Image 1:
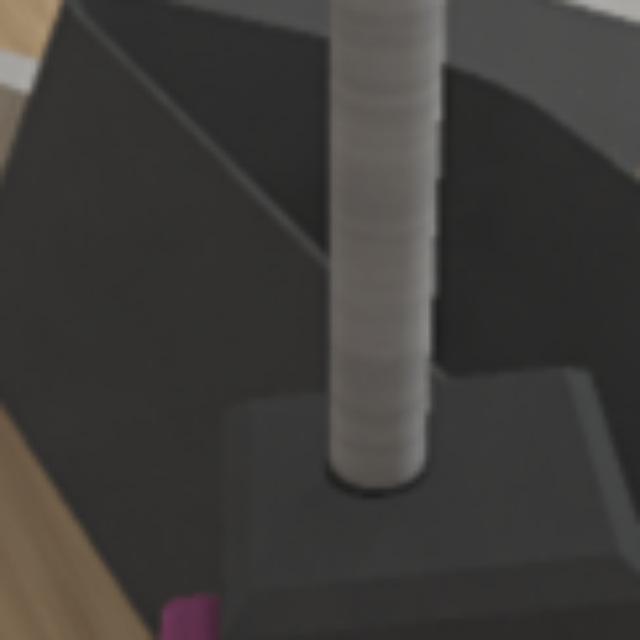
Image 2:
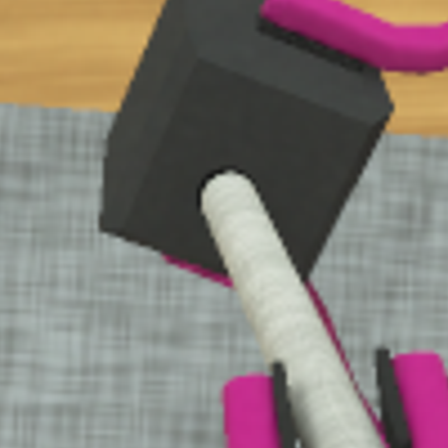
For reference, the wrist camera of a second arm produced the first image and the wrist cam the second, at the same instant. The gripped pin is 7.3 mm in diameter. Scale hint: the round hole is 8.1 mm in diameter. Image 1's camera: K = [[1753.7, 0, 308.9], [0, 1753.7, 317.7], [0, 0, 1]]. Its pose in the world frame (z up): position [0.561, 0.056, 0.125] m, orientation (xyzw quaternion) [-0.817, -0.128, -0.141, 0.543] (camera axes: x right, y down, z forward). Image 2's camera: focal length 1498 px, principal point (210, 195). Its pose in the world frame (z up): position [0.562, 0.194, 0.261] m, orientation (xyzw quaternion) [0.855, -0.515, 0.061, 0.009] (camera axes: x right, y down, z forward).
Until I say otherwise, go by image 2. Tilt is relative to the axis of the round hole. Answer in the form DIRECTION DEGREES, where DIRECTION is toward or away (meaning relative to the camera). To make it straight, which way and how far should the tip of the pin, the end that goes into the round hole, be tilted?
toward 2

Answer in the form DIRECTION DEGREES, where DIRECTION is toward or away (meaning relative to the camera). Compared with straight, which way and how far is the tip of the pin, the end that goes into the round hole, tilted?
away 2

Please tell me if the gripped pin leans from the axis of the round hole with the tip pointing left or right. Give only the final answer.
Left

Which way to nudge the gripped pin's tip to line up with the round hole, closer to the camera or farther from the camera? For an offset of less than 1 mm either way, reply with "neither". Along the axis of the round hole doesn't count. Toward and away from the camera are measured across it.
neither
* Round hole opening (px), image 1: (376, 465)
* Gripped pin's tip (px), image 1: (376, 459)
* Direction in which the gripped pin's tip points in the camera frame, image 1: [0.01, 0.80, 0.60]
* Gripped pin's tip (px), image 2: (227, 197)
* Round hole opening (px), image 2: (227, 195)
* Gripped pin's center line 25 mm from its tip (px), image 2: (266, 282)
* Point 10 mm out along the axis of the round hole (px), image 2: (230, 230)
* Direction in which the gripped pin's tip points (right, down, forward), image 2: [-0.17, -0.39, 0.91]
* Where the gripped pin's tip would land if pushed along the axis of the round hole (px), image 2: (227, 195)
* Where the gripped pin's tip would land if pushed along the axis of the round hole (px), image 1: (377, 466)
